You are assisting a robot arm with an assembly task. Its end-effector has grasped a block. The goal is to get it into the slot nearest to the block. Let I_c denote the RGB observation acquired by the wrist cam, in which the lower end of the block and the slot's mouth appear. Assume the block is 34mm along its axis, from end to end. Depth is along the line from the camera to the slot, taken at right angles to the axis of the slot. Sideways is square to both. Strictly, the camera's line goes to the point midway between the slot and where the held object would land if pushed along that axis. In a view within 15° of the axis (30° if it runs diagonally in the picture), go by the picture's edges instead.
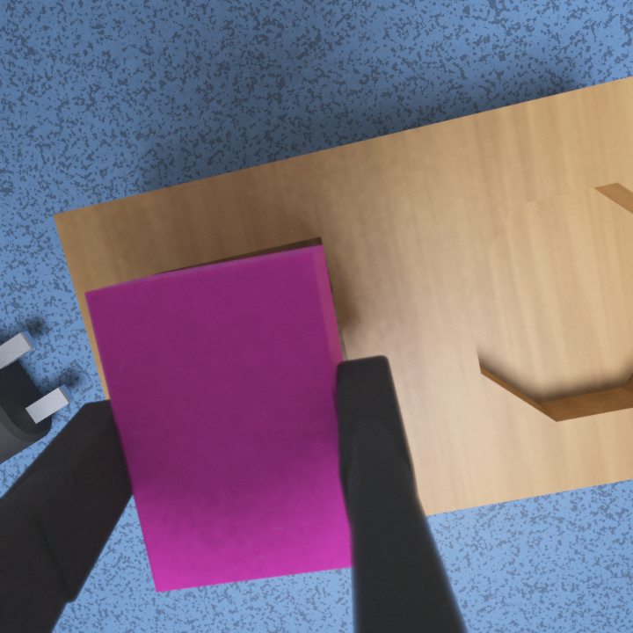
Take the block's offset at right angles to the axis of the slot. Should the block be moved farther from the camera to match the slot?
Yes
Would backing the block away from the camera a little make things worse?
No
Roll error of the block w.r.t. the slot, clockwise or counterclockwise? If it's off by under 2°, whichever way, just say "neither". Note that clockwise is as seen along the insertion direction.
clockwise
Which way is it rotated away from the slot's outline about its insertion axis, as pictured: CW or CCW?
CW
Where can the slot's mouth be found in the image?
[263, 372]
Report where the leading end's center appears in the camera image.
[261, 378]
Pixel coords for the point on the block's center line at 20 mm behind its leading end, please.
[244, 407]
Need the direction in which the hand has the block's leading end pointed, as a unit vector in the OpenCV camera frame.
[0.06, -0.16, 0.99]
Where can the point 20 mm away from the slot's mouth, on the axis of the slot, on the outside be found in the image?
[248, 397]
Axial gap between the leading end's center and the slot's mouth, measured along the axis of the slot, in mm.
9 mm
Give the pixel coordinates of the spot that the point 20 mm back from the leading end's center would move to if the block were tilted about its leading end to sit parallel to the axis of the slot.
[244, 407]
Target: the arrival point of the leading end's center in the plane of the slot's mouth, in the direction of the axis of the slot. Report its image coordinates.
[267, 369]
